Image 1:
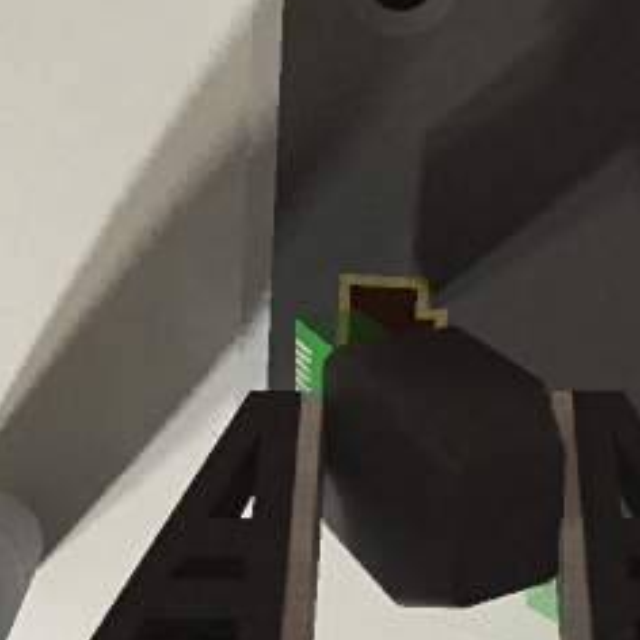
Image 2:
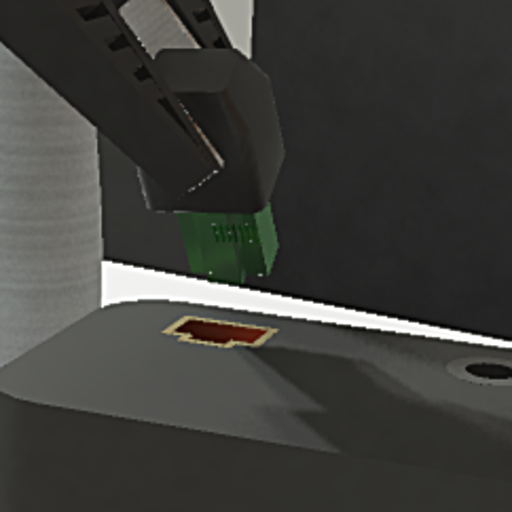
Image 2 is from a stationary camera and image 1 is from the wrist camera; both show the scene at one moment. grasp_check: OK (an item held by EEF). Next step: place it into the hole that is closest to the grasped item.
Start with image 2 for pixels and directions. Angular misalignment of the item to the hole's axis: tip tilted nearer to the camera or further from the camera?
further
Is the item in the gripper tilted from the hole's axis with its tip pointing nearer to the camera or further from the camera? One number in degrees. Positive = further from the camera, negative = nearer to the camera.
27
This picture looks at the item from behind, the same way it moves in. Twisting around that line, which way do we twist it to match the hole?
Clockwise.
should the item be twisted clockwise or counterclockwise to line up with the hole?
clockwise
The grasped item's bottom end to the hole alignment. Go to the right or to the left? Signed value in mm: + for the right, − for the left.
-1.6
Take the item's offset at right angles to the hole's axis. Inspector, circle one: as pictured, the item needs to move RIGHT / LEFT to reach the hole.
Left
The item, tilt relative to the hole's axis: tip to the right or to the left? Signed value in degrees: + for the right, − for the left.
12
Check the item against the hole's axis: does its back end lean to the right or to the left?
left
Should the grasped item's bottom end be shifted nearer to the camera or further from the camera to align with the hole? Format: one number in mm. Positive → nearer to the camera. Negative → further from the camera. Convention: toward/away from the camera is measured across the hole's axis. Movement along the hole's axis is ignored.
5.0
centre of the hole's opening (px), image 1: (381, 341)
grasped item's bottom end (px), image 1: (324, 366)
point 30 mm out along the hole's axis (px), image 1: (365, 444)
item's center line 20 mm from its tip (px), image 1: (418, 446)
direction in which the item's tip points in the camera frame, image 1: [-0.49, -0.18, 0.85]
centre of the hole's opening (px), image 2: (220, 331)
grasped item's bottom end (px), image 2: (235, 260)
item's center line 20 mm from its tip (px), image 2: (210, 154)
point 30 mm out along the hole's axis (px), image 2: (230, 127)
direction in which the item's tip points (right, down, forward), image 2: [0.17, 0.80, 0.58]
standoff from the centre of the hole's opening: 9.4 mm
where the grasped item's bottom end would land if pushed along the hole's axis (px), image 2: (232, 321)
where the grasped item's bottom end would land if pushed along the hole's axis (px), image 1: (332, 339)
